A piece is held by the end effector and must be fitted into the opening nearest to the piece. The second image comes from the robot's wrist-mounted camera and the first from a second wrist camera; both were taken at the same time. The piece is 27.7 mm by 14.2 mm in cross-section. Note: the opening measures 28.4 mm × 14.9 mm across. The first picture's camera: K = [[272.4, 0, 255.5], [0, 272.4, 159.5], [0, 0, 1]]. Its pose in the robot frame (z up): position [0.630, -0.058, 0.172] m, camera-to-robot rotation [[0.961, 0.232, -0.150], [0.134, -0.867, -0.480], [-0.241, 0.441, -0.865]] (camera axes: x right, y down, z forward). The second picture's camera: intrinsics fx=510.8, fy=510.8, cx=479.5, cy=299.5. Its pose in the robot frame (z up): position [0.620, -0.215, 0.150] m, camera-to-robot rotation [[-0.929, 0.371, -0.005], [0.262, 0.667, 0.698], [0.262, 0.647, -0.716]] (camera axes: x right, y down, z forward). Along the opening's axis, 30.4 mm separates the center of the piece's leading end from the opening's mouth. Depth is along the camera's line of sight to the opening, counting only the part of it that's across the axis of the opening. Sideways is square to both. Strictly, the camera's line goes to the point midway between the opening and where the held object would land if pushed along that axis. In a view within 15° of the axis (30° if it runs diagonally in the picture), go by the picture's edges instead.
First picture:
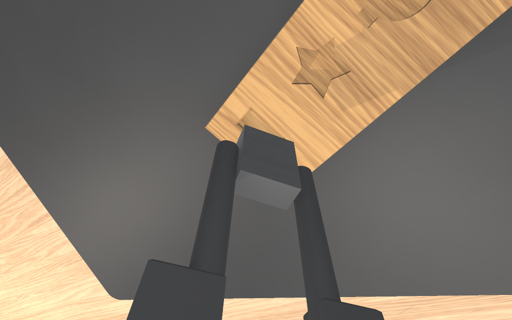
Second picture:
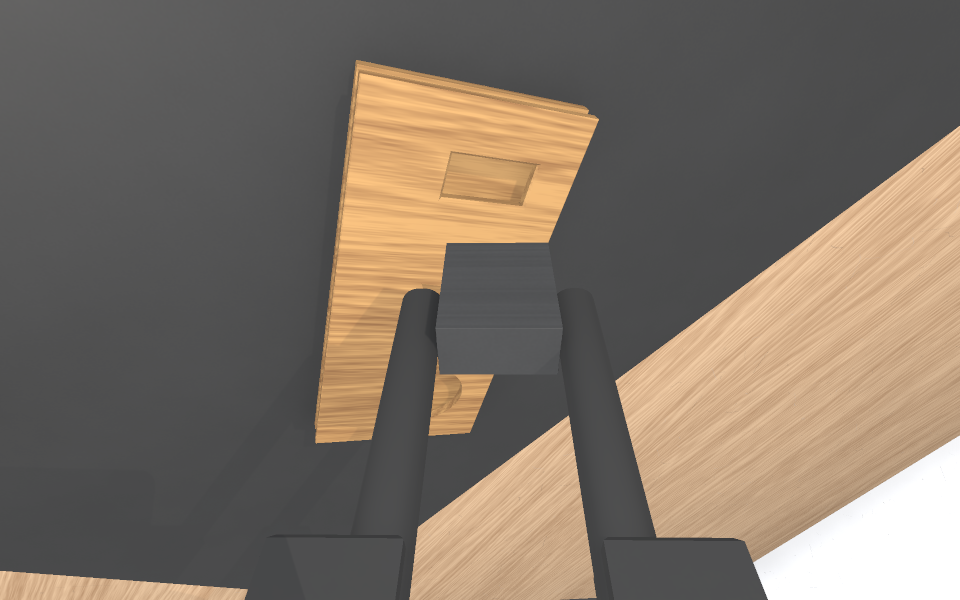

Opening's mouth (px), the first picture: (260, 131)
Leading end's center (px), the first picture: (264, 143)
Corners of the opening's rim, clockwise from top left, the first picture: (250, 108), (284, 138), (269, 153), (236, 124)
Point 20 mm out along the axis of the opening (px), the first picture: (252, 143)
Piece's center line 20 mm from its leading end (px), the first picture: (264, 167)
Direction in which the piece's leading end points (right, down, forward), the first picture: [0.02, -0.61, 0.79]
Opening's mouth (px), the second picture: (490, 182)
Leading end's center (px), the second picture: (497, 264)
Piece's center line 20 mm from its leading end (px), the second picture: (497, 308)
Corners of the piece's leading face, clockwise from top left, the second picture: (446, 242), (548, 242), (544, 284), (449, 284)
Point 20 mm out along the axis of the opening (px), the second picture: (509, 215)
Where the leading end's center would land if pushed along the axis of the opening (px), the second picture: (470, 208)
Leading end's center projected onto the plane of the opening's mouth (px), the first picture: (274, 125)

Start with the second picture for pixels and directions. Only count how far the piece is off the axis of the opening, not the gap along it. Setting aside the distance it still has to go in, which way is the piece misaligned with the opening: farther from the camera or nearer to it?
Farther

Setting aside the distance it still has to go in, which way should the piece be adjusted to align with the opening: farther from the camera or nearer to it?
Nearer

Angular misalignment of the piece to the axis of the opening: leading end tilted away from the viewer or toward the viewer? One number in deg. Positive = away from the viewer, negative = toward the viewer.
11

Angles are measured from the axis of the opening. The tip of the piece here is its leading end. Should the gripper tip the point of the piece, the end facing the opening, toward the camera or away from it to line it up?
Toward the camera

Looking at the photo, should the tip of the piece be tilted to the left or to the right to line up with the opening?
To the left.

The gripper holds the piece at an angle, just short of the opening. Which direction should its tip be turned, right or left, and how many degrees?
Left, 13 degrees

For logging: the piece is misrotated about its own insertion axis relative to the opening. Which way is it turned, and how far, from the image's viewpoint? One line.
counterclockwise 16 degrees

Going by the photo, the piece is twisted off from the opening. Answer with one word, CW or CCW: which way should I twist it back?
CW

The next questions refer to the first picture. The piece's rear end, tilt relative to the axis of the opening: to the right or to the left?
Right

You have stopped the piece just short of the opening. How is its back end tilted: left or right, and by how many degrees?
Right, 16°
